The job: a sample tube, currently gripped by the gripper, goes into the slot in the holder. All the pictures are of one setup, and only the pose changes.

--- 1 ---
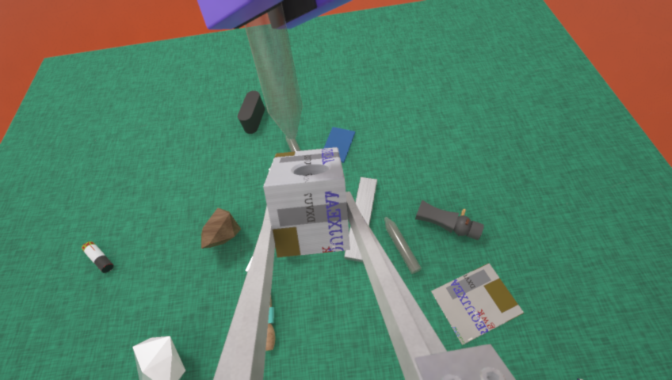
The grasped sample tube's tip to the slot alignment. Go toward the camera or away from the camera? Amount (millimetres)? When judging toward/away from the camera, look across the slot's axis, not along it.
4.3 mm away
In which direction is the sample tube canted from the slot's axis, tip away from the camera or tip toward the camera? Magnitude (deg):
9 degrees away
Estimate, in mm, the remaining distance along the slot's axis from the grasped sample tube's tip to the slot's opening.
15.6 mm

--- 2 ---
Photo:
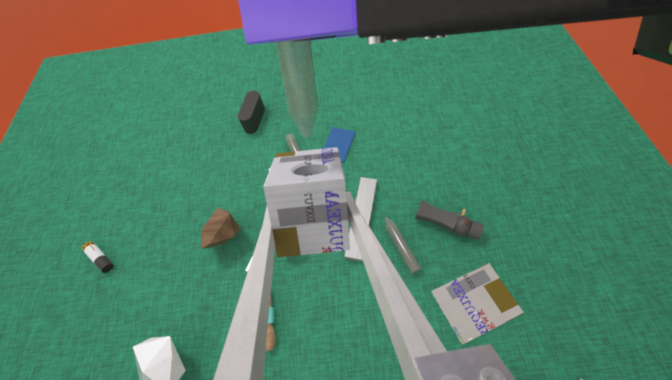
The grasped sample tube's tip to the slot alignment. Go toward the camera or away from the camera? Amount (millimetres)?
12.7 mm toward
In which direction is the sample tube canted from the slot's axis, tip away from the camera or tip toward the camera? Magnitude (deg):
8 degrees away
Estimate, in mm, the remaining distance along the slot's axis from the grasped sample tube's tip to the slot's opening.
11.2 mm

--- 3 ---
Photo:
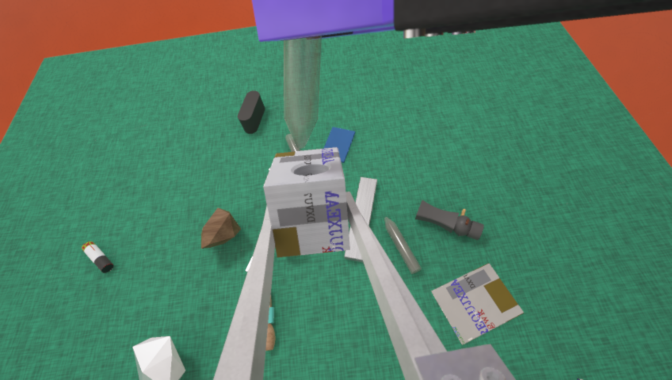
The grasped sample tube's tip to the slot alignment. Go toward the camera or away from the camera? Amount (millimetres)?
3.5 mm away
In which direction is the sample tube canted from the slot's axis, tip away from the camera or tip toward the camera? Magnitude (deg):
3 degrees away
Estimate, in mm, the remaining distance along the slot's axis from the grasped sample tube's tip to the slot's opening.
10.9 mm

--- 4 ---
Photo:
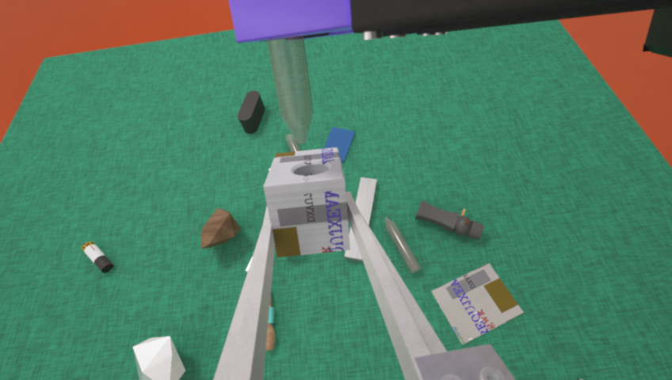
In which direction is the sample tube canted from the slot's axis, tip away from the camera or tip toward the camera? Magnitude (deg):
1 degree away
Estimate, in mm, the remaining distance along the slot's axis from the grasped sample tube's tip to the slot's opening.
11.7 mm

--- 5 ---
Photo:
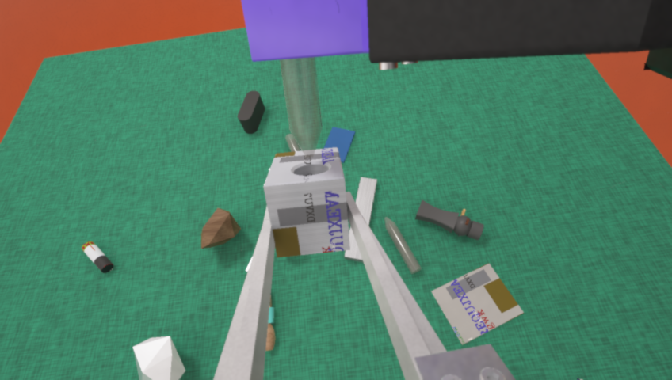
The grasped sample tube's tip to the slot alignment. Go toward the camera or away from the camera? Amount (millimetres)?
0.0 mm
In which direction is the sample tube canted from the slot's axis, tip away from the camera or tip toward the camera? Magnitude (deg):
0 degrees
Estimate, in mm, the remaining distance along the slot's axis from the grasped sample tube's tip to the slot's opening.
5.3 mm

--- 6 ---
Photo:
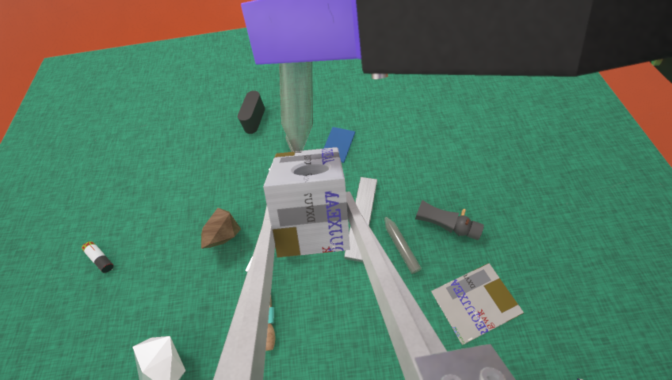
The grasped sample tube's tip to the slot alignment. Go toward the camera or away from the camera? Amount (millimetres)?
2.9 mm toward
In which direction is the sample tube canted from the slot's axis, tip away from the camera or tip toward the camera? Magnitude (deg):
8 degrees toward
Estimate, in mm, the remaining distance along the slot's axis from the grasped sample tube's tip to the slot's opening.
6.9 mm

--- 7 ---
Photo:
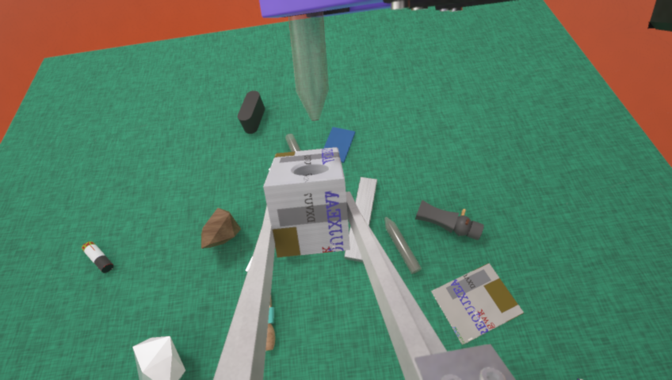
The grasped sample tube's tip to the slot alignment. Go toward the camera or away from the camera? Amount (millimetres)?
3.1 mm toward
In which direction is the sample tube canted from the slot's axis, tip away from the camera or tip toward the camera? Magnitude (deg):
5 degrees toward
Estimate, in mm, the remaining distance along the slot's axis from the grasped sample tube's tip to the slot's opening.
20.0 mm

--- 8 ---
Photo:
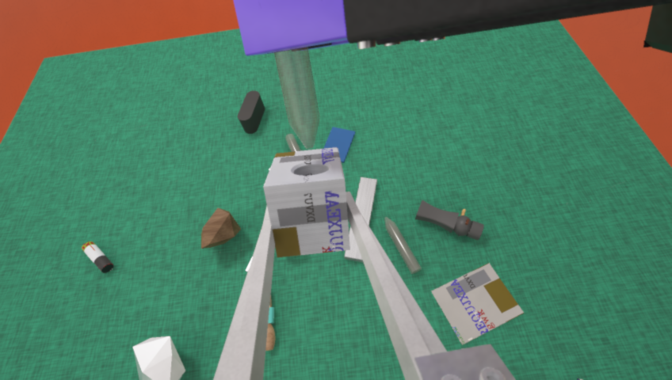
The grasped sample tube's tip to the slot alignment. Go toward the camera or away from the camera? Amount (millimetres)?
4.7 mm toward
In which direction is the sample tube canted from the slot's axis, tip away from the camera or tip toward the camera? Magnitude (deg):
1 degree toward
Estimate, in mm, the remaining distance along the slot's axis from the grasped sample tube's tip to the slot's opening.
7.9 mm
